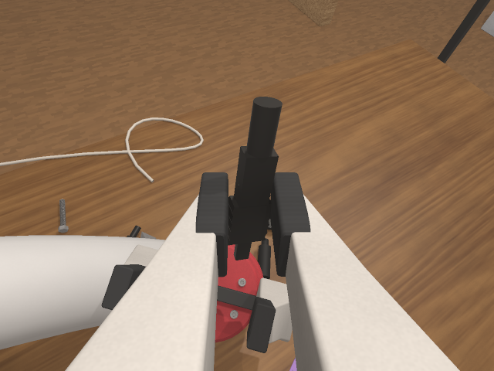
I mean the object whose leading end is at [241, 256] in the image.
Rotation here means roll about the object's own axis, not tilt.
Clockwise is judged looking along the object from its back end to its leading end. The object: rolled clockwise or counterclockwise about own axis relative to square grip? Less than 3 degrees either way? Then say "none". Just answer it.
counterclockwise
